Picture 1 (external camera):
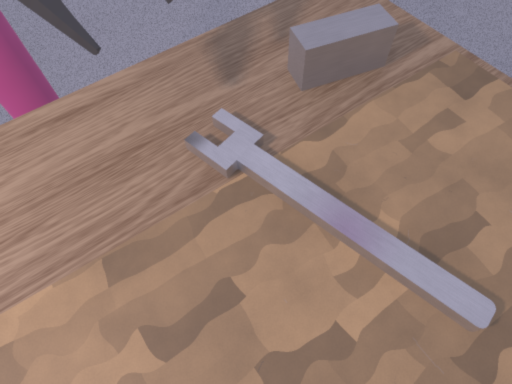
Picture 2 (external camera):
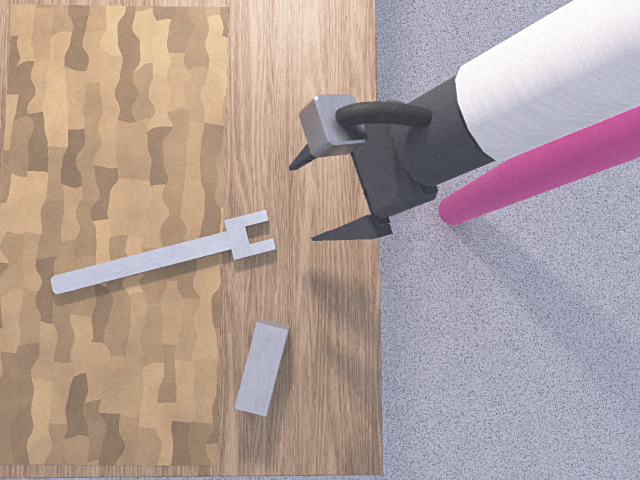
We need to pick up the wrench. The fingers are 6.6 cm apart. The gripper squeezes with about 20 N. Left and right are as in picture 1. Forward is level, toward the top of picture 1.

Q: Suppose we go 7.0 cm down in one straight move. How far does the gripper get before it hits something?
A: All the way
